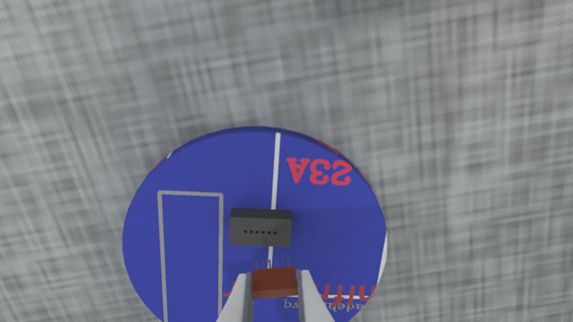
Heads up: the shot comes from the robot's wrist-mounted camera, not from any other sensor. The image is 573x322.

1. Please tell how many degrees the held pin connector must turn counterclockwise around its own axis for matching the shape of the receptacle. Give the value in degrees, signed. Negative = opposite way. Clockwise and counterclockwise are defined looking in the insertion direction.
-7

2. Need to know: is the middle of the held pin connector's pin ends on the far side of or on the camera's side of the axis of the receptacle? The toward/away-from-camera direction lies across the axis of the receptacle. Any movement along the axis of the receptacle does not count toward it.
Far side

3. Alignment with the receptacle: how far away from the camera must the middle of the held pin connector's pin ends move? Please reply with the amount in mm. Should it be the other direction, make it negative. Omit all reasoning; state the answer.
-2.9

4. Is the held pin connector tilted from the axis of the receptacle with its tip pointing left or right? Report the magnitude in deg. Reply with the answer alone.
Left, 2°

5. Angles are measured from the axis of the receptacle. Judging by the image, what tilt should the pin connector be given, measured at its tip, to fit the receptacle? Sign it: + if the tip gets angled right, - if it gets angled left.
2°

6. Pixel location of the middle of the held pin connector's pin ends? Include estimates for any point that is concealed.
[272, 259]

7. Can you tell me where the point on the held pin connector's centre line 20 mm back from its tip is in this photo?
[275, 293]

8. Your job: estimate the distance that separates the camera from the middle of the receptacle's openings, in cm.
19.4 cm

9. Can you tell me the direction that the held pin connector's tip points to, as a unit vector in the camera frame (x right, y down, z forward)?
[-0.07, -0.39, 0.92]

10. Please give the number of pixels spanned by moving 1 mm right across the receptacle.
2.3

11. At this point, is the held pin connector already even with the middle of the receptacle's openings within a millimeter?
No

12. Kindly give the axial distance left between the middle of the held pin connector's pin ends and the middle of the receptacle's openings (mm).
15.7 mm

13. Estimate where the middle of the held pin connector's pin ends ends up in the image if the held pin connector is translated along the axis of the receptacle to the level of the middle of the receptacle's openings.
[272, 238]

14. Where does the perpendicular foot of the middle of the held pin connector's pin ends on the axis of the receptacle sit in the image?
[259, 253]
